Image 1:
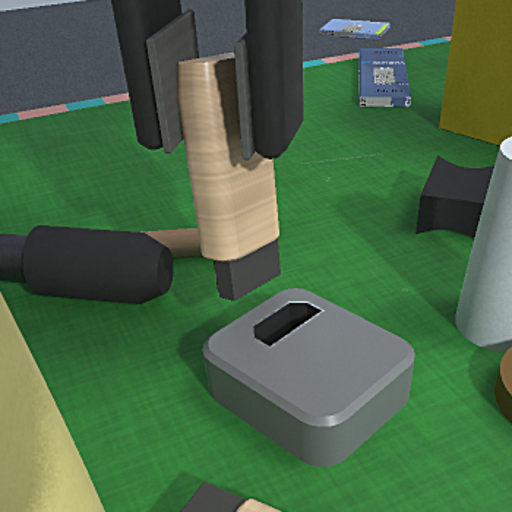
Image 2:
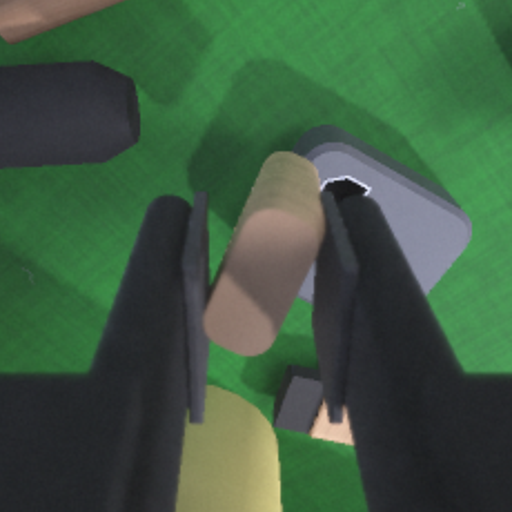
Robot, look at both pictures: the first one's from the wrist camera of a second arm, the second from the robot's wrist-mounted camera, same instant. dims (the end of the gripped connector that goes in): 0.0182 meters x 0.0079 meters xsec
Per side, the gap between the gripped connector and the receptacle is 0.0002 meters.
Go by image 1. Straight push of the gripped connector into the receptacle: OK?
Not yet. Tilt the gripped connector's back end 2° right and 11° closer to the camera, pivoting on its tip. Twist it 7° clockwise, as seen from its back end. Move the gripped connector 8.7 mm right and 9.3 mm closer to the camera. Then slide it straight in.
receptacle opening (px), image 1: [284, 321]
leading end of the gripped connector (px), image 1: [246, 284]
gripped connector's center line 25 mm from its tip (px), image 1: [234, 184]
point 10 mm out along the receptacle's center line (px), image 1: [282, 287]
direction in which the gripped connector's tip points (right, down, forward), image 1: [0.07, 0.85, 0.52]
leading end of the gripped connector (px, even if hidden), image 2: [276, 197]
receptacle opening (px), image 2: [326, 215]
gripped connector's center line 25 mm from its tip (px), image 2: [270, 229]
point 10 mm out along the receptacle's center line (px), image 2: [333, 236]
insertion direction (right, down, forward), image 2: [0.00, -0.46, 0.89]
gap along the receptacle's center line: 4.9 mm
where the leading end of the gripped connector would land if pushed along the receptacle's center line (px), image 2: [275, 188]
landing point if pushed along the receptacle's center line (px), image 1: [247, 301]

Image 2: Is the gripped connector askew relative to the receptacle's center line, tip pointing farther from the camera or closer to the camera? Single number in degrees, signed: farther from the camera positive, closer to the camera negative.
11

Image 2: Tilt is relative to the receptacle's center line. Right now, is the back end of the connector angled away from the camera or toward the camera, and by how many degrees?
Toward the camera, 11 degrees
